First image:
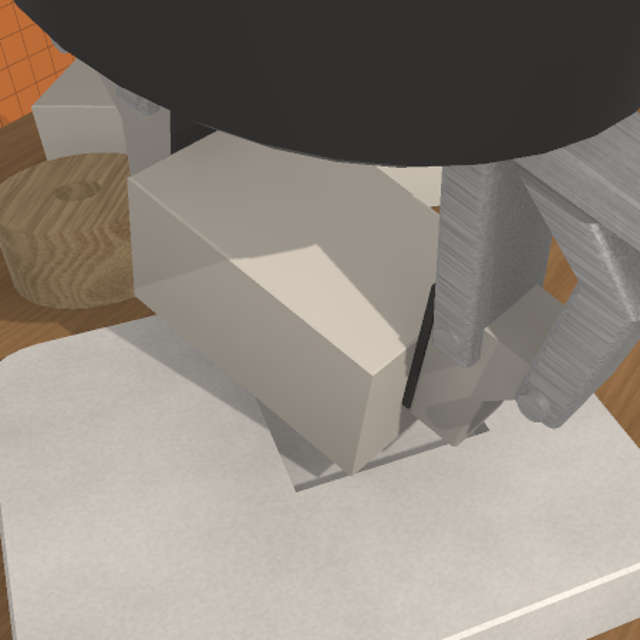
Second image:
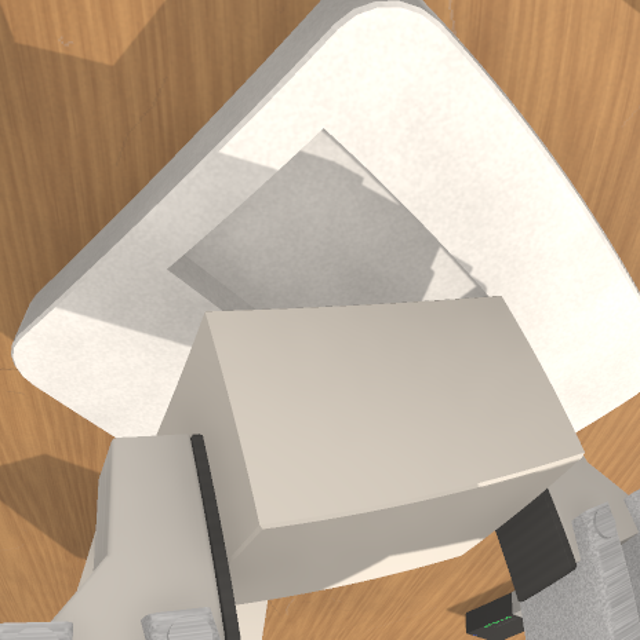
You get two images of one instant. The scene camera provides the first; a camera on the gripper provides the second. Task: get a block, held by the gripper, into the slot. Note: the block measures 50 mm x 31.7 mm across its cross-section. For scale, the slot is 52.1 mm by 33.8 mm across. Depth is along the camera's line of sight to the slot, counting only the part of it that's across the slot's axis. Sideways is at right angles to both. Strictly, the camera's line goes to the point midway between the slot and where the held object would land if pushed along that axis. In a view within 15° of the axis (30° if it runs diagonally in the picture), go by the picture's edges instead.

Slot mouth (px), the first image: (348, 373)
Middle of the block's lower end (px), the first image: (308, 334)
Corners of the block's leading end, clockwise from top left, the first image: (134, 297), (272, 212), (474, 370), (351, 478)
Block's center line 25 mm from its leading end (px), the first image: (321, 237)
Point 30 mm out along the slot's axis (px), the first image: (328, 231)
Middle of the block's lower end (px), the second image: (331, 373)
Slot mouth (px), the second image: (355, 302)
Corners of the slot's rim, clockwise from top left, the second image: (166, 269), (323, 128), (517, 330), (367, 422)
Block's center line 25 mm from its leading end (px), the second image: (382, 524)
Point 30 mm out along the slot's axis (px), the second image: (366, 462)
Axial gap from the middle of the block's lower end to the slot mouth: 11 mm
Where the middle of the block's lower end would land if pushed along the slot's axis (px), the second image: (328, 322)
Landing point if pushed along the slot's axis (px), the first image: (316, 383)

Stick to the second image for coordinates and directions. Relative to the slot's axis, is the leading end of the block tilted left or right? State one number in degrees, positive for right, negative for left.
-16

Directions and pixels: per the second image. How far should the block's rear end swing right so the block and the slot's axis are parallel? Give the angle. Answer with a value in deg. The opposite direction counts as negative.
-16

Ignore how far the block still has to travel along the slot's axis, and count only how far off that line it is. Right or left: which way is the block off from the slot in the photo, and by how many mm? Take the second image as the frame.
Left, 5 mm

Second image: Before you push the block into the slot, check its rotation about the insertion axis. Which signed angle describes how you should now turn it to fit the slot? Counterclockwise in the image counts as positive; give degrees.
-29°

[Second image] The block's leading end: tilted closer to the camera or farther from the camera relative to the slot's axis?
Closer

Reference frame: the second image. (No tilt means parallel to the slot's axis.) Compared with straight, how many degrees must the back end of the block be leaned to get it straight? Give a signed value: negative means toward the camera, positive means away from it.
-12°

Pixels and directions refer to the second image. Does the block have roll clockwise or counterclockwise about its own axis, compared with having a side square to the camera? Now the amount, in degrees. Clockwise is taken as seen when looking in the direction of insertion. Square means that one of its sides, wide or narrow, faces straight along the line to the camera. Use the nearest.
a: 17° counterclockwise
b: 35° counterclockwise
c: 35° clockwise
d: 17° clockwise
c

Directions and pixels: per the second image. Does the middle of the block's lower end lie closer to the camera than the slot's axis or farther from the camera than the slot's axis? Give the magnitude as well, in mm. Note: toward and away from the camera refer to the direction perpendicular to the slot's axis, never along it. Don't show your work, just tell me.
Farther, 4 mm
